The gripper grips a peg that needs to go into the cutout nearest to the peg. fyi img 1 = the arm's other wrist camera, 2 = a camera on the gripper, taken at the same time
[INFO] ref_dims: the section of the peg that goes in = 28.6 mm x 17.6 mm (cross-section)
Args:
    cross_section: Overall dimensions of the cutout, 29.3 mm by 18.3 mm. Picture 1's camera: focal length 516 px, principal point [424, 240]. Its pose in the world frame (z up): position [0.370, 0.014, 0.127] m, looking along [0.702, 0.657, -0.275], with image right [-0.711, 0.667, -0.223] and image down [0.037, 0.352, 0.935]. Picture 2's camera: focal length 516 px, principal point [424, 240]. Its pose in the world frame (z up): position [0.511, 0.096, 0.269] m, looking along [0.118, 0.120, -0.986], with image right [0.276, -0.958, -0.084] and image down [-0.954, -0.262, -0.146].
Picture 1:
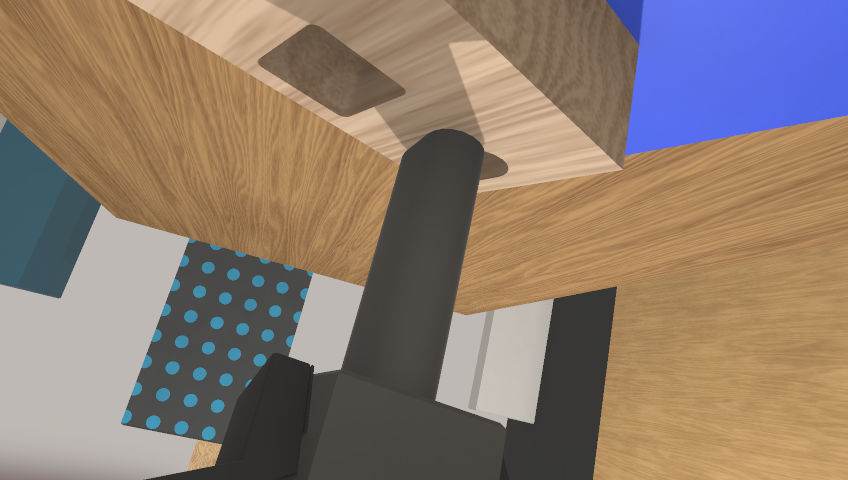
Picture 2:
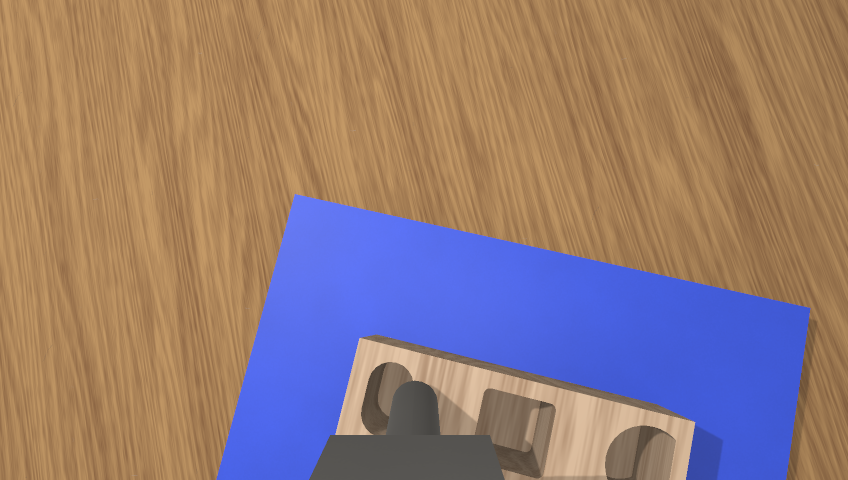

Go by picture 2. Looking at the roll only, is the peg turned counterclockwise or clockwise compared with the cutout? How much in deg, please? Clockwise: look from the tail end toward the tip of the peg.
counterclockwise, 13°
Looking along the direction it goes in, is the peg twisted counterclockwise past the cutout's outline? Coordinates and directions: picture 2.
Yes.
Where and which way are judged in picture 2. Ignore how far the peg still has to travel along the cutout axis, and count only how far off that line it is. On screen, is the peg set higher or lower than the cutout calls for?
lower
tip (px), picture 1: [441, 157]
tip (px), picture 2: [414, 417]
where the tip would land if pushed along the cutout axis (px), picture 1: [444, 146]
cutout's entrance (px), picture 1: [464, 167]
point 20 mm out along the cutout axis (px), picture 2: [378, 408]
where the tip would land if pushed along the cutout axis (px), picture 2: [415, 415]
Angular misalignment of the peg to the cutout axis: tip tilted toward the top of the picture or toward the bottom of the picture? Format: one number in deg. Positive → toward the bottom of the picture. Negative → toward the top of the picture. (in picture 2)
-9
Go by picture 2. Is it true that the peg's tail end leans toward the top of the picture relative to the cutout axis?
no
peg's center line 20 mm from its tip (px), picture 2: [413, 438]
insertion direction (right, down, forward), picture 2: [0.08, 0.15, 0.99]
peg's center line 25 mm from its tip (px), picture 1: [422, 234]
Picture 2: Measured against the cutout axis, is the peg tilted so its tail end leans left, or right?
right
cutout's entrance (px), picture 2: [387, 399]
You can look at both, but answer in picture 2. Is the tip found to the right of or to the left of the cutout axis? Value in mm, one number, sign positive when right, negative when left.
11
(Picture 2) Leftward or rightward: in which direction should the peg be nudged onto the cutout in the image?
Leftward
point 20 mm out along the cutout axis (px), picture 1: [450, 227]
